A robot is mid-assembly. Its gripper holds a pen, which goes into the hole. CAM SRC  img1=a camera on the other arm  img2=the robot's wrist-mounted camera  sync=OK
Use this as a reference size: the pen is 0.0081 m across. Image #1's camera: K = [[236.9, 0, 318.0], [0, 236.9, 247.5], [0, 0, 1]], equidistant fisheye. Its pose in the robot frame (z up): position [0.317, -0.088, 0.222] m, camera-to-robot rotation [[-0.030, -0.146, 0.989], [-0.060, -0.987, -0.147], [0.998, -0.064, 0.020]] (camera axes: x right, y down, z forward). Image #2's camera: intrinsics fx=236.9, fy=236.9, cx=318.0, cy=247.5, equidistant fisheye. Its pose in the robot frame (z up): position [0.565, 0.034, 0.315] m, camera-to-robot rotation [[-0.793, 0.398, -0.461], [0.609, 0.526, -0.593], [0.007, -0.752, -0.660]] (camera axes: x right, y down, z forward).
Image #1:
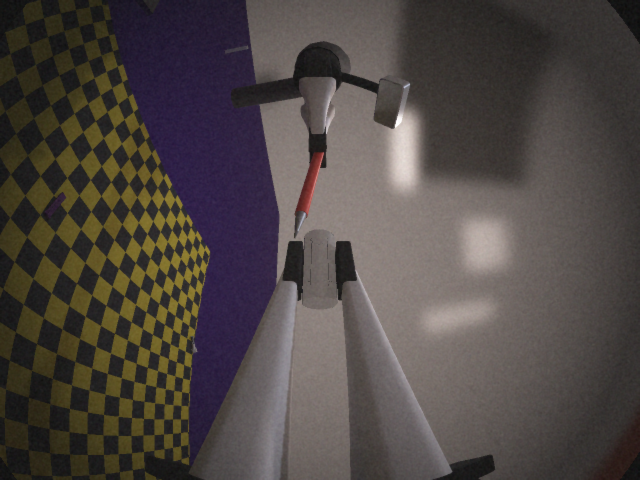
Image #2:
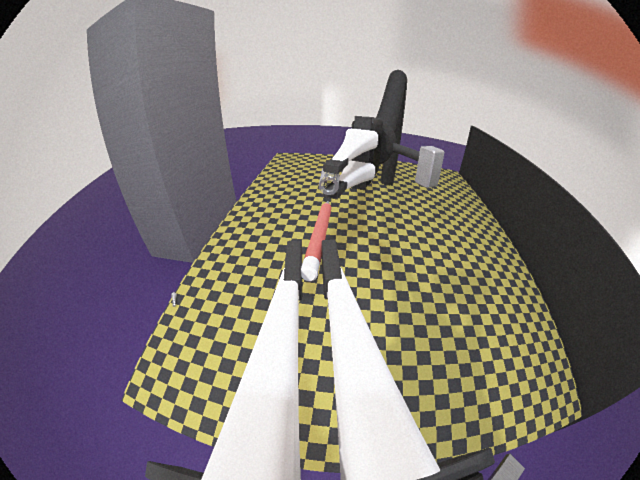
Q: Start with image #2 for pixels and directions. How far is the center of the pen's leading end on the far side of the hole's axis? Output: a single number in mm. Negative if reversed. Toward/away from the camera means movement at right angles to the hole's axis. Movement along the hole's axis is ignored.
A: 13.9
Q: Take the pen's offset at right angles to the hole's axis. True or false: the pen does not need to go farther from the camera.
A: True
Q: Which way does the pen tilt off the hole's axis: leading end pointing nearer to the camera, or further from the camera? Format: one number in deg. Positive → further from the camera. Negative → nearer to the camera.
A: 8.4
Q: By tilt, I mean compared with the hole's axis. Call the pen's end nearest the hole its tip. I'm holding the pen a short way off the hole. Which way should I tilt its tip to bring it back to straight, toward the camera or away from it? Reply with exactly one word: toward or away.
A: toward
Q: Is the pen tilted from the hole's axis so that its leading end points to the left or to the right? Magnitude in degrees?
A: 2.8 degrees right
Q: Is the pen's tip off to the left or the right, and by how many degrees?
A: The right, 2.8°
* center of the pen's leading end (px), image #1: [294, 237]
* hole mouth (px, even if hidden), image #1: [319, 238]
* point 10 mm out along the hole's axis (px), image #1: [319, 224]
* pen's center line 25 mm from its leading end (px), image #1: [303, 207]
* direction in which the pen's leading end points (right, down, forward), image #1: [-0.15, 0.80, -0.58]
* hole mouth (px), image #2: [328, 186]
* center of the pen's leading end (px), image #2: [328, 201]
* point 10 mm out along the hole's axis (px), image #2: [328, 190]
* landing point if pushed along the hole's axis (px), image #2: [328, 200]
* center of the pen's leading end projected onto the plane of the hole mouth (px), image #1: [294, 238]
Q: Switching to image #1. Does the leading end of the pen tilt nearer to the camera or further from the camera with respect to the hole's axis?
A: nearer
